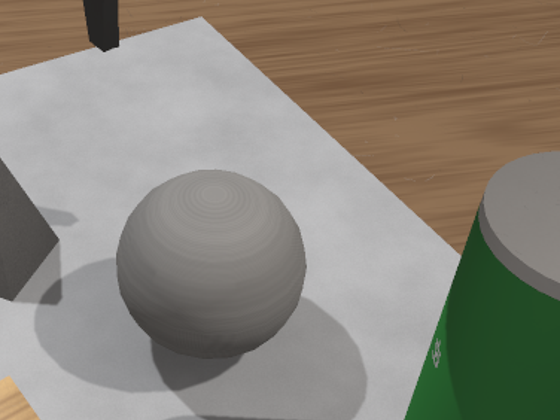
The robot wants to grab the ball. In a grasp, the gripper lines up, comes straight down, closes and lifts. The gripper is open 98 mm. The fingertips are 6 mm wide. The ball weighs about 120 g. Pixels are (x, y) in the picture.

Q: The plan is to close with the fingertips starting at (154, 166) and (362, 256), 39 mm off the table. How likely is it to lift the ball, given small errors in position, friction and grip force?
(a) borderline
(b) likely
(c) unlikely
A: c
